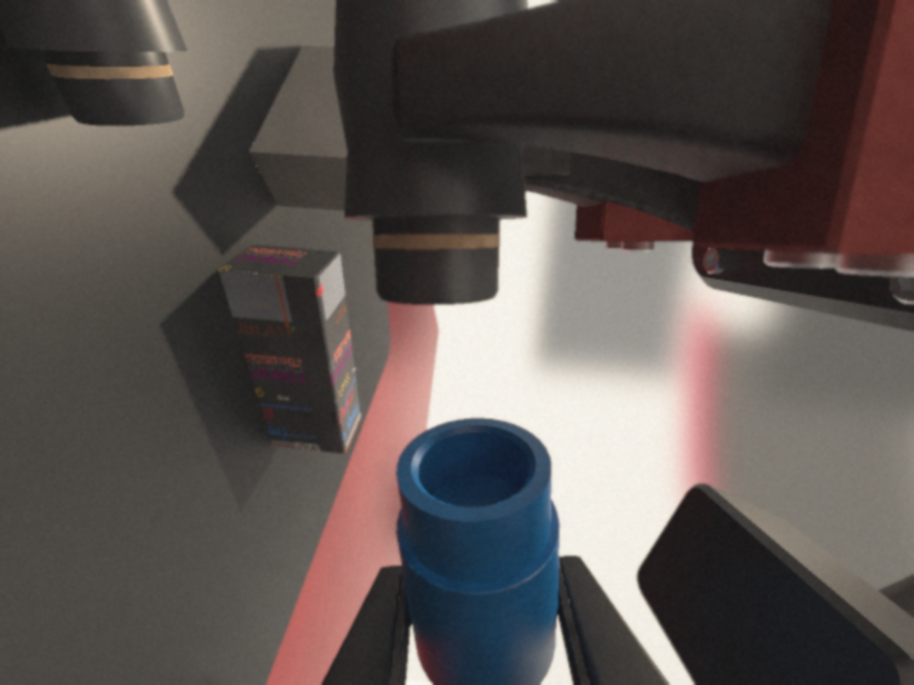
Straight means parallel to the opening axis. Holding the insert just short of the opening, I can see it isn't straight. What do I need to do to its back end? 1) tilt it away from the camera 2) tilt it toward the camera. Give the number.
2
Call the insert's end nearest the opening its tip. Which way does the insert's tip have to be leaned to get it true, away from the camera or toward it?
Away
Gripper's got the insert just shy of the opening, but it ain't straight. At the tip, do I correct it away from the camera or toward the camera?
Away
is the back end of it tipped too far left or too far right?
right
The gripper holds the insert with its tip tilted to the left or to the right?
The tip is tilted to the left.
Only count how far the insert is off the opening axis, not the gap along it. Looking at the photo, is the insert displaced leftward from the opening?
Yes
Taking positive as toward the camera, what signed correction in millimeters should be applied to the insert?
+4.6 mm
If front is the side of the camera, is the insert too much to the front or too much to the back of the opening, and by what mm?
Too much to the back, 4.6 mm.
